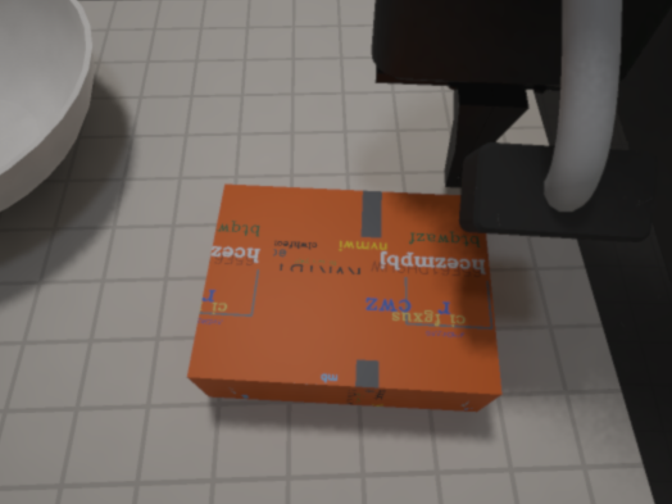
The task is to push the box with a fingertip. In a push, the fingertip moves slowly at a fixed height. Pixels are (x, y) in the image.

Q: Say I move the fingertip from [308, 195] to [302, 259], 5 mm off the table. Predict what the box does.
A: It slides, and turns counterclockwise by about 10° (seen from above).
